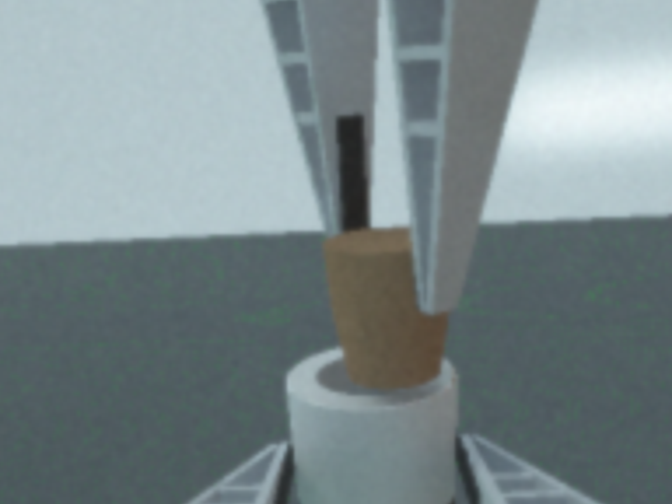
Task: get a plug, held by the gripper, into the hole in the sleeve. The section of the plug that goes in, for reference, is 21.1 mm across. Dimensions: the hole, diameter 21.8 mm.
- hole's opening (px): (370, 373)
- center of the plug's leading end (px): (394, 372)
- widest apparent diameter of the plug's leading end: 93 px
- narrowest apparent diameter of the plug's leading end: 33 px
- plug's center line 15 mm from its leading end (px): (390, 293)
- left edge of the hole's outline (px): (315, 375)
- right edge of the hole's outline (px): (426, 370)
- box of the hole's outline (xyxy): [315, 353, 426, 396]
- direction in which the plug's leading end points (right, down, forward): [0.08, 0.91, 0.41]
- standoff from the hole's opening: 2.8 mm
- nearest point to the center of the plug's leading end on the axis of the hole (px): (370, 359)
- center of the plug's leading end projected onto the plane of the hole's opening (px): (395, 386)
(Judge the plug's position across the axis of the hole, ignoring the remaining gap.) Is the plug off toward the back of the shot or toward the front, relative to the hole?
Toward the front
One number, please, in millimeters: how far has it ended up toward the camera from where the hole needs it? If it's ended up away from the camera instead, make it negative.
+6.9 mm
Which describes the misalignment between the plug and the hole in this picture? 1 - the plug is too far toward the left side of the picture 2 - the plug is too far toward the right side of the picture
2
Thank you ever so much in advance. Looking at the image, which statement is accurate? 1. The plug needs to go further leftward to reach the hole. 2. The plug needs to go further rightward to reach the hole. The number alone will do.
1
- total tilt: 2°
